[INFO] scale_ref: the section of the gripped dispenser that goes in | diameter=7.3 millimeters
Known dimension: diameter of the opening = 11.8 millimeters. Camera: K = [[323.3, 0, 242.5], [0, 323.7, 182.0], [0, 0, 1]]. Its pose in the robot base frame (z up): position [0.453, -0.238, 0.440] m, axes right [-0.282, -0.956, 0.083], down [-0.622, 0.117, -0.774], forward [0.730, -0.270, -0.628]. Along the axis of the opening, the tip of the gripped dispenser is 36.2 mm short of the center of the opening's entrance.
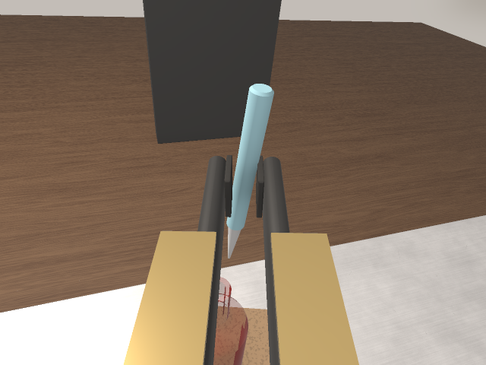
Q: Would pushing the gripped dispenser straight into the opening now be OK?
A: No. Swing the gripped dispenser's top 4° left and 2° to the far side, pivoting on its leading end. Shift the gripped dispenser 5.9 mm left and 2.7 mm to the far side. Then push it straight in.
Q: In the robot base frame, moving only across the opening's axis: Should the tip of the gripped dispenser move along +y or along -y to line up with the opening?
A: +y
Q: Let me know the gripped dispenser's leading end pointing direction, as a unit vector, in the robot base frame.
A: [0.05, 0.05, -1.00]
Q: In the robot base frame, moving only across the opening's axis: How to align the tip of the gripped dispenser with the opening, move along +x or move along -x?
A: +x
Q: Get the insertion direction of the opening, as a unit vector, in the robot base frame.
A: [0.00, 0.00, -1.00]
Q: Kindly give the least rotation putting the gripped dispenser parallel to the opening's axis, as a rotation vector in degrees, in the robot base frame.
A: [-3, 3, 0]
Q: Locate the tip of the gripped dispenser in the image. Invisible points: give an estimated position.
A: [228, 257]
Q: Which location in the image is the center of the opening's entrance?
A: [216, 289]
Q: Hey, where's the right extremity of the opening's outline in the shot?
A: [226, 289]
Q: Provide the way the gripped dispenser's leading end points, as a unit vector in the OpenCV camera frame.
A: [-0.15, 0.75, 0.65]
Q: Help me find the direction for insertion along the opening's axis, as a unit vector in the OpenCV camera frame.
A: [-0.08, 0.77, 0.63]
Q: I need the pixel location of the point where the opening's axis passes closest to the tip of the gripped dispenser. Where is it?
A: [218, 252]
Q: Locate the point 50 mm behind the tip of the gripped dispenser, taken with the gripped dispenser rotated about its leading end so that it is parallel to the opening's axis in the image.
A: [234, 189]
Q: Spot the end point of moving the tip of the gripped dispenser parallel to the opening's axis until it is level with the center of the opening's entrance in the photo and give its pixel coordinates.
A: [225, 293]
